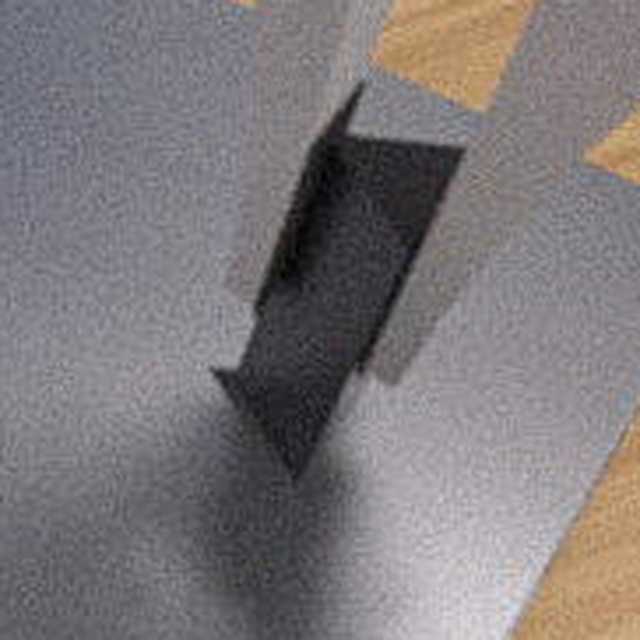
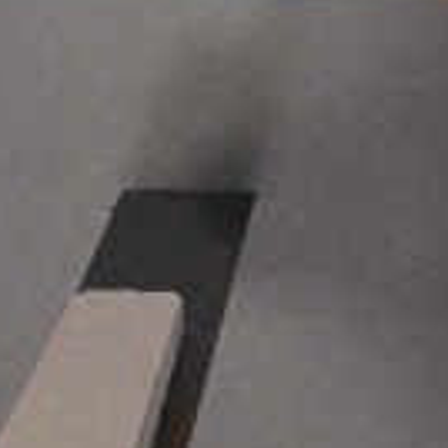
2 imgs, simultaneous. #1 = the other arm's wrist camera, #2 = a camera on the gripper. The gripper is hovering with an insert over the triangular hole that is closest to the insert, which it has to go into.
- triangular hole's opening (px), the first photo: (275, 403)
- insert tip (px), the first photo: (296, 422)
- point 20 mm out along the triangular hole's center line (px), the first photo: (298, 301)
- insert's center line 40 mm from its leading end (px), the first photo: (384, 221)
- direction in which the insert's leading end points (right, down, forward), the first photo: [-0.08, 0.54, 0.84]
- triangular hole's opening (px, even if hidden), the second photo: (182, 237)
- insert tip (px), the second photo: (192, 221)
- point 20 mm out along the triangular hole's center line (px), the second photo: (138, 379)
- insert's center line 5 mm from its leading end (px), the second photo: (182, 250)
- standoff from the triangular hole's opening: 1 mm
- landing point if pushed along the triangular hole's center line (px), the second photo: (194, 215)
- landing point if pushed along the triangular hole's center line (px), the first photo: (295, 427)
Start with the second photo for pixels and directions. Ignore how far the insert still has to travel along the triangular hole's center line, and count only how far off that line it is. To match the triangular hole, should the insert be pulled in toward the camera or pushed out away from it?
Pushed out
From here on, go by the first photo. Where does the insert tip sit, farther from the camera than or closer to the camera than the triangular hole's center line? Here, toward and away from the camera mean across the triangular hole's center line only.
closer
